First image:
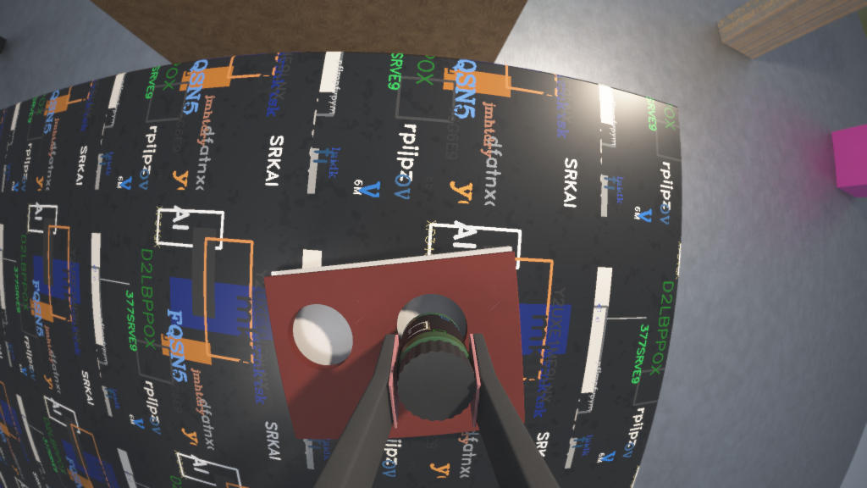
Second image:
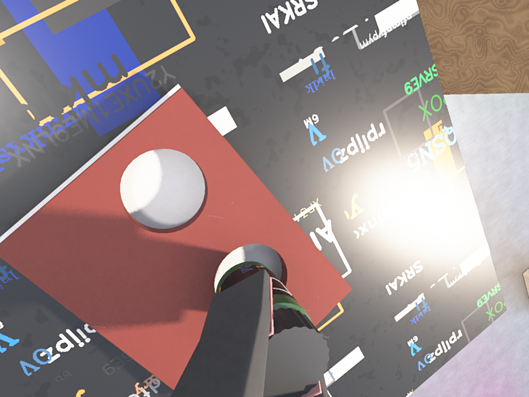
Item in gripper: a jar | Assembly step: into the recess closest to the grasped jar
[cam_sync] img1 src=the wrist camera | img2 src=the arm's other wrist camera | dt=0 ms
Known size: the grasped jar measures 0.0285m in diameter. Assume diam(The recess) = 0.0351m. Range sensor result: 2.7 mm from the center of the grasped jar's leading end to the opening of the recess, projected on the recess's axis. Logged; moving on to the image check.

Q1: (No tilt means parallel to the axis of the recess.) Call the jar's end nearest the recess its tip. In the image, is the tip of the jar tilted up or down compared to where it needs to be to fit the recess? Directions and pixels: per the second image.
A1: up

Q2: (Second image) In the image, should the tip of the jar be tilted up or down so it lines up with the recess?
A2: down

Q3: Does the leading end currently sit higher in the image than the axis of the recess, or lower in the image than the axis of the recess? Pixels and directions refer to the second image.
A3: lower

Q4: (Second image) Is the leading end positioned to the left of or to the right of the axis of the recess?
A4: left
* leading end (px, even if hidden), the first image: (431, 339)
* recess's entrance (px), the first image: (431, 329)
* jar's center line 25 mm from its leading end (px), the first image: (433, 357)
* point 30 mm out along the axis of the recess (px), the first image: (431, 348)
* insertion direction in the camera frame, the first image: [0.00, -0.03, 1.00]
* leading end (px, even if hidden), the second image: (245, 289)
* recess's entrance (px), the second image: (252, 280)
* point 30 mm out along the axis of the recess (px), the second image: (273, 310)
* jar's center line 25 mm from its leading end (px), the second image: (262, 317)
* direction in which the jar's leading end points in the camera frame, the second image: [-0.32, -0.22, 0.92]
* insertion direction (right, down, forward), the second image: [-0.31, -0.18, 0.93]
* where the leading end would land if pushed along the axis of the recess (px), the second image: (244, 286)
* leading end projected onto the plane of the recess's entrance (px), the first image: (431, 338)

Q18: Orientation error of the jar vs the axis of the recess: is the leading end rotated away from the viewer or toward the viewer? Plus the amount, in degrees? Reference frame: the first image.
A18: 1.1 deg toward

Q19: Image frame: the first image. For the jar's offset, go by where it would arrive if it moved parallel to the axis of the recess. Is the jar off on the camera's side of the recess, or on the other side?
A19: the other side
